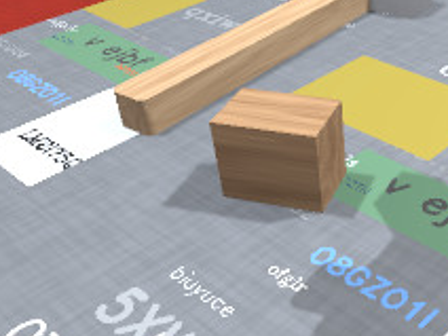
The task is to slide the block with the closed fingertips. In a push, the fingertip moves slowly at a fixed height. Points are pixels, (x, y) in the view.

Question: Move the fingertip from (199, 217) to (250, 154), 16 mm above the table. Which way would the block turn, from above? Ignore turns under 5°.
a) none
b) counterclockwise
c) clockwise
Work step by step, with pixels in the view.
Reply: In the view, it goes mostly up.
The center of mass is at (281, 148). Projected to the push's height, it's at (282, 154).
The push's line passes left of the center of mass.
Pushing up, left of the center of mass, turns it clockwise.
Answer: c
